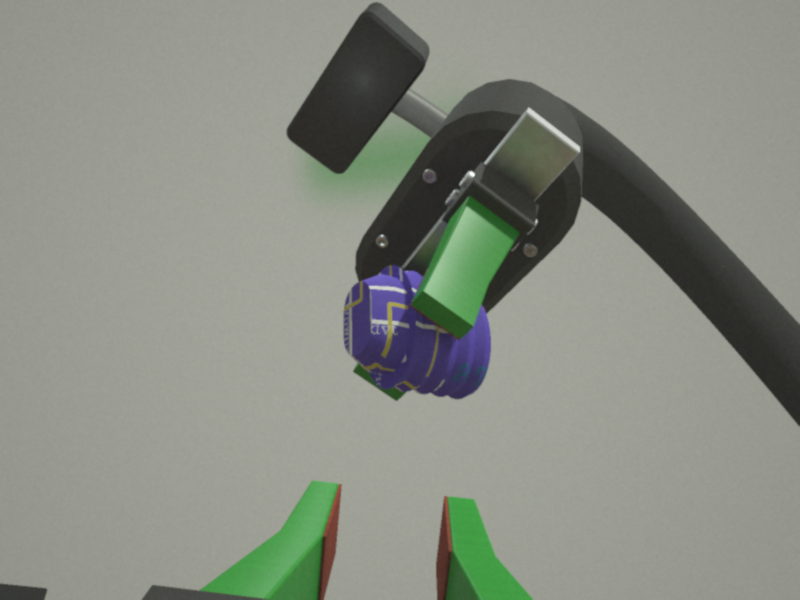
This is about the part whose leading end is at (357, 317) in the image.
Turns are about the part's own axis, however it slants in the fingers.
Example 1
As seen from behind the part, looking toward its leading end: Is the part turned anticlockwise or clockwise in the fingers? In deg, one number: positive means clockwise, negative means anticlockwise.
-17

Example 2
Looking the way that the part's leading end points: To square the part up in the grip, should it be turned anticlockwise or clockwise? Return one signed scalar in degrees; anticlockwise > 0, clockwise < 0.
-17

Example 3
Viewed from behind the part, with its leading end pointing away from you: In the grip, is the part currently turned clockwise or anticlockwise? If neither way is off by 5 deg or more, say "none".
anticlockwise
